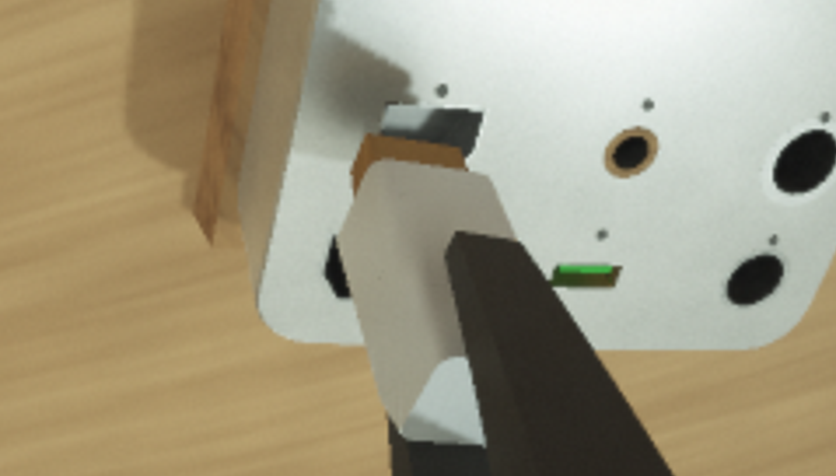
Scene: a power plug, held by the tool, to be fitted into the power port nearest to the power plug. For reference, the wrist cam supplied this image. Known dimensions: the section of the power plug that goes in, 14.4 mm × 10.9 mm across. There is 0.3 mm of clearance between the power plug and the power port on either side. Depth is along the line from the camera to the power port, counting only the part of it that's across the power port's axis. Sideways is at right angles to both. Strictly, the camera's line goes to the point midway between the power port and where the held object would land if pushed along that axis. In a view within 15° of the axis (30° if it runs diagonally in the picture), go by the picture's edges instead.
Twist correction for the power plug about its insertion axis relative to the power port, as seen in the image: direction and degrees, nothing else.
counterclockwise 8°

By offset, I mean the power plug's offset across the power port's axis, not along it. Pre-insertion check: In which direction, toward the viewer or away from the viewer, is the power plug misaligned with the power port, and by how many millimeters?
Toward the viewer, 3.5 mm

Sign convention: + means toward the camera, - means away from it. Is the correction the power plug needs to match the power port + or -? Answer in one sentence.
The correction is -.

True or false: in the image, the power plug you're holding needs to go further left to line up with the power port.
False

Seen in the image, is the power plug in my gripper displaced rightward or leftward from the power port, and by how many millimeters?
Leftward, 5.5 mm

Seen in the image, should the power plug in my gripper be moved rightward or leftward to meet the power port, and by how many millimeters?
Rightward, 5.5 mm

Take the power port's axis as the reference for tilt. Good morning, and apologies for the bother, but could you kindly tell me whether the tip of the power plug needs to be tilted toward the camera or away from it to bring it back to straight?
Away

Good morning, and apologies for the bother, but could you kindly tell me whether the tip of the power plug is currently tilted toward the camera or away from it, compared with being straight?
Toward
